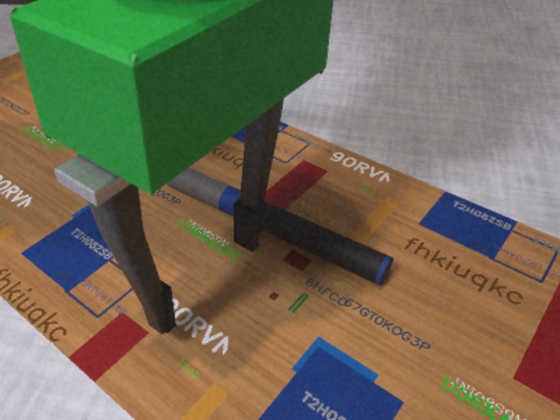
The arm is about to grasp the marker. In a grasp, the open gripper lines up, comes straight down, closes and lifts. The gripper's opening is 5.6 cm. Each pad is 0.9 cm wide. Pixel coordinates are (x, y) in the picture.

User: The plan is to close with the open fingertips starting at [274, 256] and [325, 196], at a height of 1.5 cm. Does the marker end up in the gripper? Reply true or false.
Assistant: false
